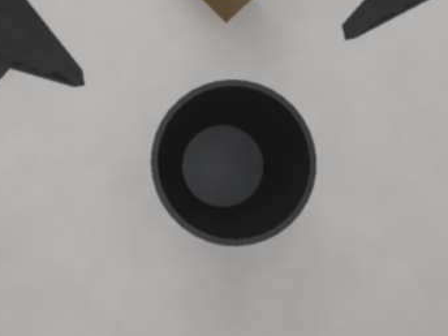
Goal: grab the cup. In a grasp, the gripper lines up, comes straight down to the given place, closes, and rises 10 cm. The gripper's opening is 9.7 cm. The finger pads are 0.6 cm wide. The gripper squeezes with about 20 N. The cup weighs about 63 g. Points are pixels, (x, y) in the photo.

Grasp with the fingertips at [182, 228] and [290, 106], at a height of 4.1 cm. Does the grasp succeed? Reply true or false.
true
